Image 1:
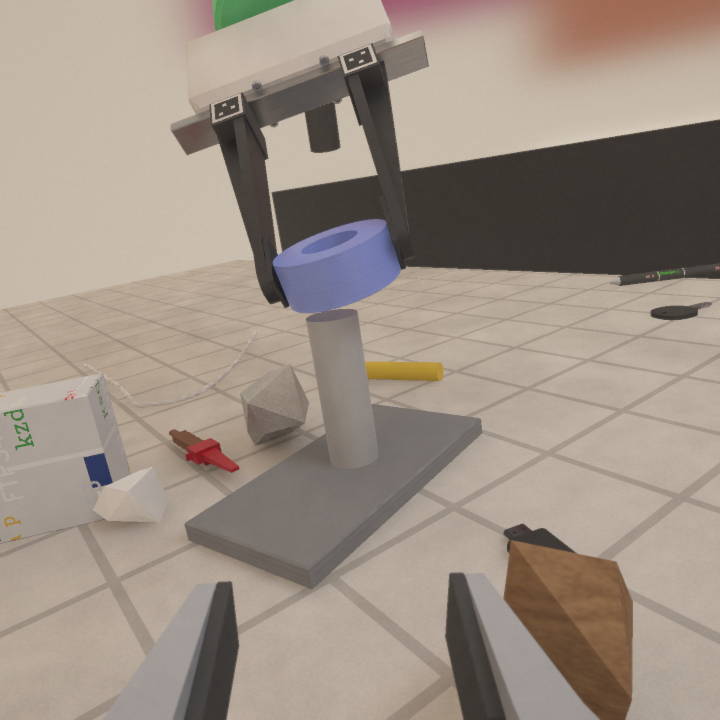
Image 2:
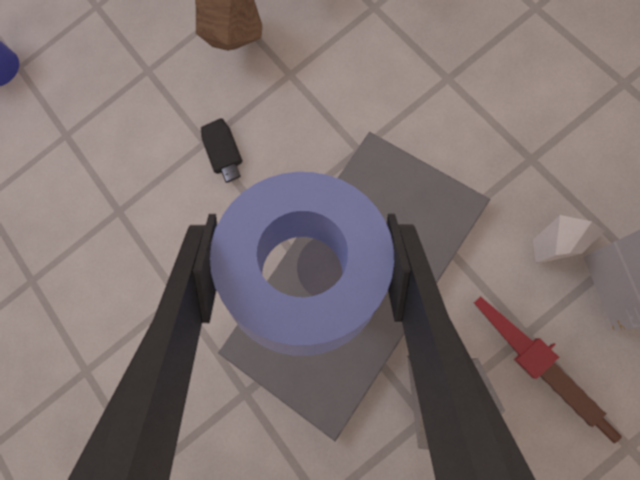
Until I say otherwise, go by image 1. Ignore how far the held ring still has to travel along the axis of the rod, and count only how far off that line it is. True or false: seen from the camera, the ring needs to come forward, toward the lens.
True
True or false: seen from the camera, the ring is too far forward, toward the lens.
False
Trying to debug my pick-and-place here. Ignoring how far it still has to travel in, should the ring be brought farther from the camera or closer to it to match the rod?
Closer
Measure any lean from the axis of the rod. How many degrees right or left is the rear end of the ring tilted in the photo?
11° left.
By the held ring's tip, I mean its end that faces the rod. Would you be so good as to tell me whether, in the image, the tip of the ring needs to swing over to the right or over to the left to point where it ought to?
It needs to swing 11° over to the left.
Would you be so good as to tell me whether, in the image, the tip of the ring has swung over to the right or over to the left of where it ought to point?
It has swung 11° over to the right.
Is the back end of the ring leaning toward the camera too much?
Yes
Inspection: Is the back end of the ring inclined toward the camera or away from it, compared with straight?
The back end is inclined 7° toward the camera.
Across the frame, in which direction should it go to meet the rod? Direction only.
left
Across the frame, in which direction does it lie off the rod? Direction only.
right
